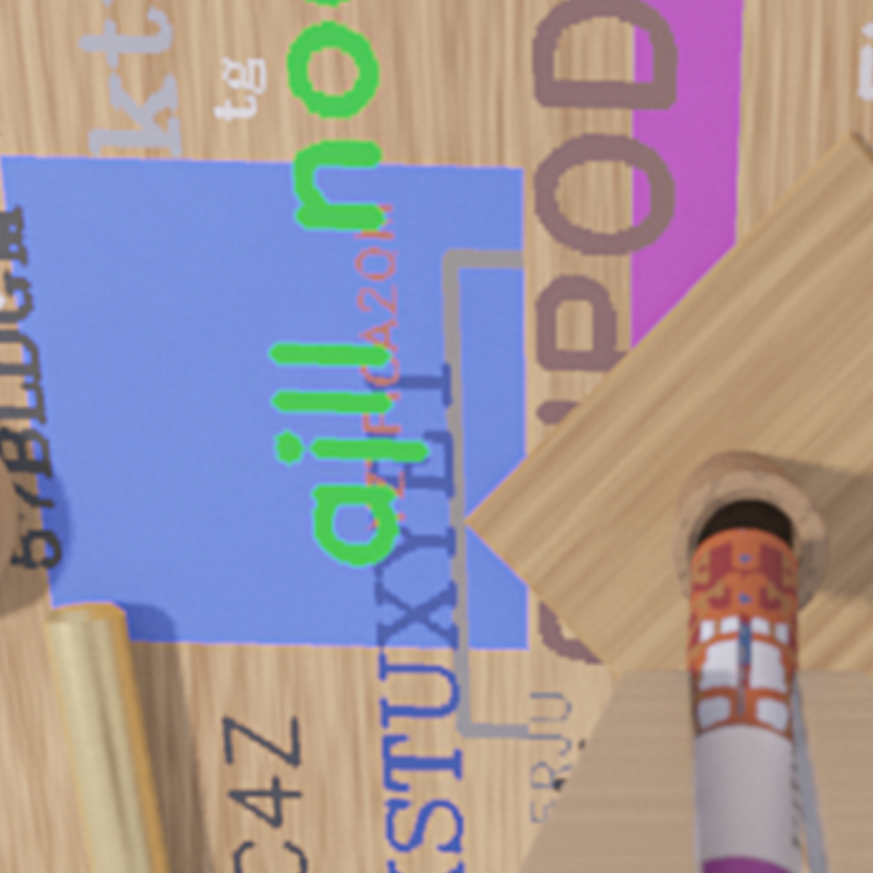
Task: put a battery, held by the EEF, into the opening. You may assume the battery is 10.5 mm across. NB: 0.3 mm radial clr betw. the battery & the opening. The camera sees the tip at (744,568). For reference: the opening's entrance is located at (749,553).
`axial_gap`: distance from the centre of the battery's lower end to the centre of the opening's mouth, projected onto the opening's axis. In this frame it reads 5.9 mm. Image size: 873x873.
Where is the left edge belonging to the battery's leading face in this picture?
(693,567)
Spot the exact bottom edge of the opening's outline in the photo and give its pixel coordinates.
(749,606)
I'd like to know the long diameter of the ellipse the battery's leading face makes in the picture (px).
102 px
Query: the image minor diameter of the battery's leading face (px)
77 px
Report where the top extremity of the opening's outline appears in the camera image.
(750,498)
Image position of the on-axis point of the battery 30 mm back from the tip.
(739,808)
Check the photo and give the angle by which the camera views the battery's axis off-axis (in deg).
42 degrees
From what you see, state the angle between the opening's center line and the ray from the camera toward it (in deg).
8 degrees
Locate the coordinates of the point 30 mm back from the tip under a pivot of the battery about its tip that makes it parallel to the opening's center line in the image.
(757,622)
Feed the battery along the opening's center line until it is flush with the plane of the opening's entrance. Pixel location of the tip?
(742,560)
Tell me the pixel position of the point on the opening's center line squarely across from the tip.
(752,561)
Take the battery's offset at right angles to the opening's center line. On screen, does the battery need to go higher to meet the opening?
Yes
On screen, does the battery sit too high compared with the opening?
No
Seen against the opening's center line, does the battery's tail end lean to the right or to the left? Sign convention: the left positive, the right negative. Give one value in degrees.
+2
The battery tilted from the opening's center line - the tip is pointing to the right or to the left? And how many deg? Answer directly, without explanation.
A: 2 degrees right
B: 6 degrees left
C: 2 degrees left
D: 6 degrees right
A
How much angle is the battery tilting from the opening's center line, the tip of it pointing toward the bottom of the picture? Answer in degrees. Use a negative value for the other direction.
-34
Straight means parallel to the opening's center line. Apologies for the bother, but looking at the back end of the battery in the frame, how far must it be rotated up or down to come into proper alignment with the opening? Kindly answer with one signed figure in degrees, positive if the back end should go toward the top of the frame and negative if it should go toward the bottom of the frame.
+34°
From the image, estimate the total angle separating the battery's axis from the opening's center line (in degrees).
34 degrees
